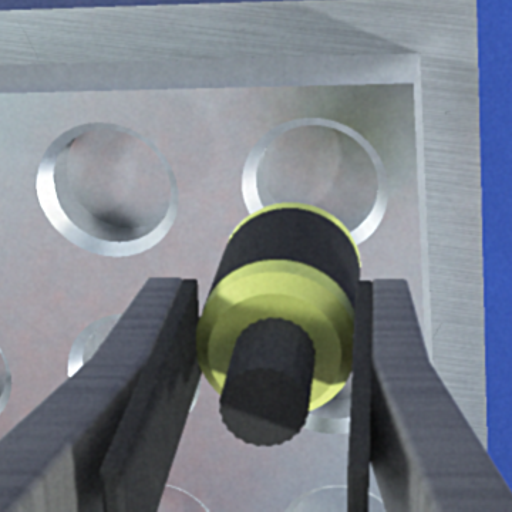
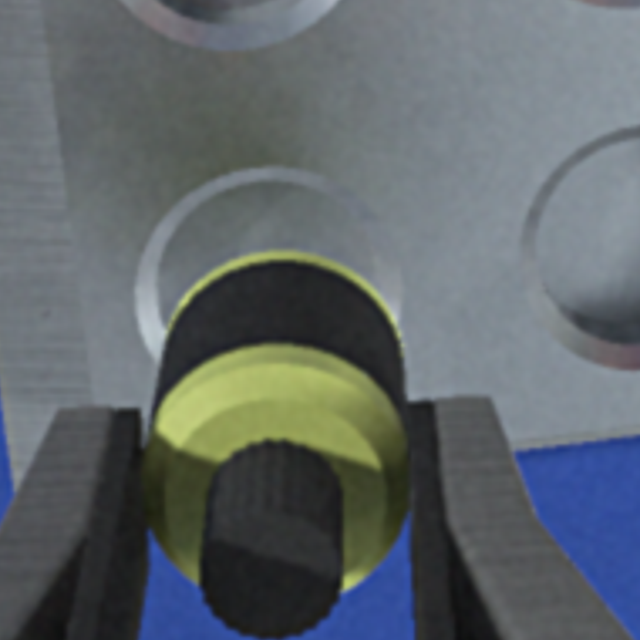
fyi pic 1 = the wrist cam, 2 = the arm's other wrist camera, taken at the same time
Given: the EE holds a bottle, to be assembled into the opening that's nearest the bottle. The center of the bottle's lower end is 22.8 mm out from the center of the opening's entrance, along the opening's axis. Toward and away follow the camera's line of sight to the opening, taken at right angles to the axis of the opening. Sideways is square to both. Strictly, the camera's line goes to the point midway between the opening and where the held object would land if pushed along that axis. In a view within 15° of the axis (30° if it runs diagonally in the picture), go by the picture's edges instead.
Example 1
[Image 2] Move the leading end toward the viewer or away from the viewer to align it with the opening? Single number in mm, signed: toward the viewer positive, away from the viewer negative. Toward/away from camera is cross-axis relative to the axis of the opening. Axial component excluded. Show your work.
Image 2: leading end at (283, 353), opening at (269, 294)
Image 1: leading end at (293, 260), opening at (314, 187)
Let g be the gap along the axis, d the offset away from image 2's camera, and s the offset to the right in image 2
s ≈ 0.3 mm
In image 2 it looks 5.4 mm out along the axis: 0.36 g + 0.93 d = 5.4
In image 1 it looks 11.8 mm out along the axis: 0.41 g - 0.8 d + 0.44 s = 11.8
Solving: g = 22.7 mm, d = -3.0 mm
Answer: -3.0
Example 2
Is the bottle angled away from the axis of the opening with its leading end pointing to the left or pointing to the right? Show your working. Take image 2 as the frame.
Leading end at (283, 353)
30 mm back along its center line: (274, 512)
If it were straight, that would be at (311, 501)
The difference has a component of 38.1 px to the left
At about 13.14 px/mm, that's 38.1 / 13.14 = 2.9 mm
Its back end leans asin(2.9 / 30) = 6° that way, so its leading end points to the right
Answer: Right
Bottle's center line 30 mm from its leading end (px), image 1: (273, 362)
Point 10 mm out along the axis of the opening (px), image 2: (276, 331)
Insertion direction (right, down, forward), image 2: [-0.14, -0.30, 0.95]
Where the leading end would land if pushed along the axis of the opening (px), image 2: (267, 266)
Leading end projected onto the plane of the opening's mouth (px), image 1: (315, 203)
